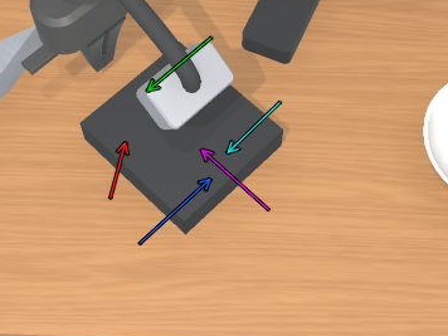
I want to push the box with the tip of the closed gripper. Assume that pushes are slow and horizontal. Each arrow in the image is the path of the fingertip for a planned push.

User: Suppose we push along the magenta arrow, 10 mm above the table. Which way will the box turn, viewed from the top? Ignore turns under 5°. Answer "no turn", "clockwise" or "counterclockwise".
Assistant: no turn
